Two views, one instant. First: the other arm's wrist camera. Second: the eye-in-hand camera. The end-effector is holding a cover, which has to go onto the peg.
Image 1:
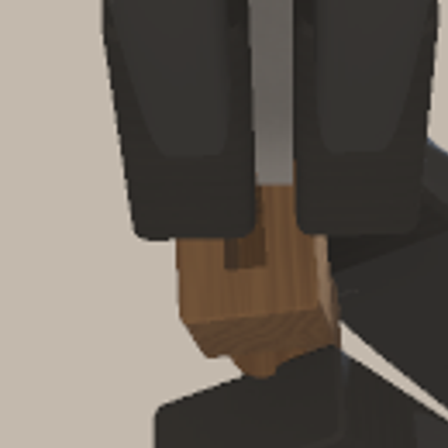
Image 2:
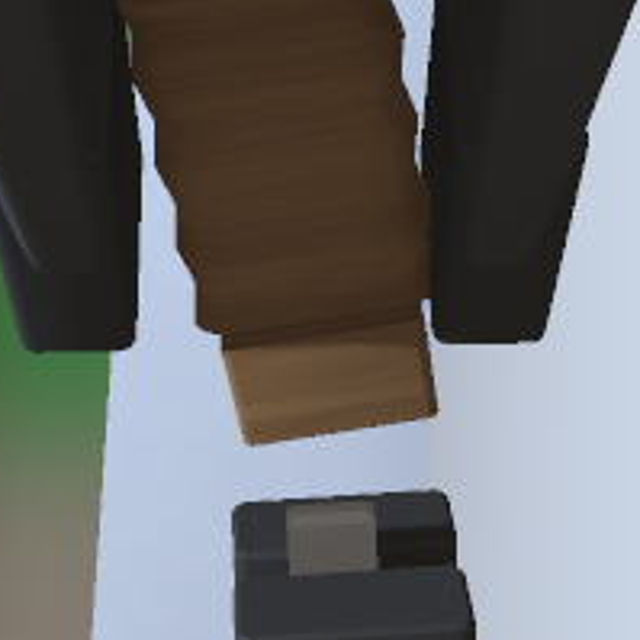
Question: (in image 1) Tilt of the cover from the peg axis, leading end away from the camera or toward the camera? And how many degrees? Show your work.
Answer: Leading end at [243, 222]
30 mm back along its center line: [292, 326]
If it were straight, that would be at [251, 368]
The difference has a component of 36.7 px away from the camera
At about 8.98 px/mm, that's 36.7 / 8.98 = 4.1 mm
Its rear end leans asin(4.1 / 30) = 8° that way, so its leading end points toward the camera
Answer: toward, 8 degrees

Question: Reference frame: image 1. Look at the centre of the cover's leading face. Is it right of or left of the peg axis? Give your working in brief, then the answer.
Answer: Leading end at [243, 222], peg at [274, 148]
Gap along the axis ≈ 10.3 mm
Pushed straight on, it lands at [239, 161]
Its miss has a component of 34.9 px left
Scale that way ≈ 12.09 px/mm
Offset = 34.9 / 12.09 = 2.9 mm
Answer: left

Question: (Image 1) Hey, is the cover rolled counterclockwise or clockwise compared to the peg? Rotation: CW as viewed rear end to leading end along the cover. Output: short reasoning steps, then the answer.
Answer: Across its leading end, its midline runs from [174, 230] to [312, 214]
Matched to the peg, that would run from [174, 228] to [312, 216]
So it's rolled about 2° clockwise
Answer: clockwise

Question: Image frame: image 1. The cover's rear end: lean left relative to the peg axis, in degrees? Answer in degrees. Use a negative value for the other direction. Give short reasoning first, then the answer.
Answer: Leading end at [243, 222]
30 mm back along its center line: [292, 326]
If it were straight, that would be at [251, 368]
The difference has a component of 42.6 px right
At about 9.92 px/mm, that's 42.6 / 9.92 = 4.3 mm
Its rear end leans asin(4.3 / 30) = 8° that way, so its leading end points left
Answer: -8

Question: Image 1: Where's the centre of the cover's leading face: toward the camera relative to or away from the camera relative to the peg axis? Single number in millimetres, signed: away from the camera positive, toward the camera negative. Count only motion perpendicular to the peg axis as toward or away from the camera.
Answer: -1.2

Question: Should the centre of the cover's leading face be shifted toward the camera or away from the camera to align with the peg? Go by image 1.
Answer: away
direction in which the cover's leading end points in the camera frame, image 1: [-0.10, -0.39, -0.92]
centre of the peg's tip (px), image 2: [330, 507]
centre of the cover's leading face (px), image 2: [338, 391]
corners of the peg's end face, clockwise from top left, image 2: [294, 505], [365, 500], [366, 510], [295, 514]
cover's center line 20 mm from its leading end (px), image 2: [299, 202]
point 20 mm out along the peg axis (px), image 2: [322, 308]
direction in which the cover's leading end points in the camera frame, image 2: [0.15, 0.83, 0.54]
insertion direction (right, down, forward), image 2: [0.03, 0.91, 0.41]
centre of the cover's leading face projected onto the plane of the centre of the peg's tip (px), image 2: [342, 489]
